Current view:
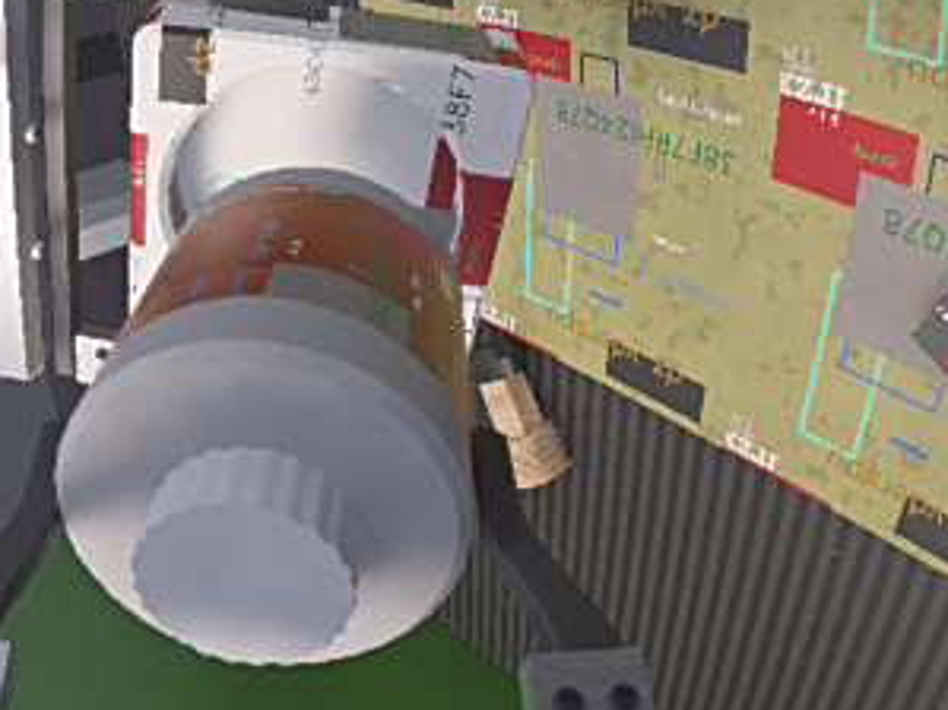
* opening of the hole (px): (314, 211)
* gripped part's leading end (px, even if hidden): (311, 305)
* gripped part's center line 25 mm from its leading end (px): (296, 369)
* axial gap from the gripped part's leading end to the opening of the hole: 33 mm
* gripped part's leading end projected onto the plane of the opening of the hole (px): (317, 224)
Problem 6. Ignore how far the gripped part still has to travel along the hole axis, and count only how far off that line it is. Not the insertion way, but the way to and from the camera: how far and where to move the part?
4 mm closer to the camera
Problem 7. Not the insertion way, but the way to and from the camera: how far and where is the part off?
4 mm too far from the camera
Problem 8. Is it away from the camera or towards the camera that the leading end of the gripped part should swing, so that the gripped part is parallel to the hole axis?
towards
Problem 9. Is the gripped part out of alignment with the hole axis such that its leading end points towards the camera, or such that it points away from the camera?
away
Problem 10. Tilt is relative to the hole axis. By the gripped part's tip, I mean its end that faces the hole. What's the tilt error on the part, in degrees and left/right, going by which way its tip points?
5° right
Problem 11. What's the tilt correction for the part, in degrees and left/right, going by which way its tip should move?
5° left
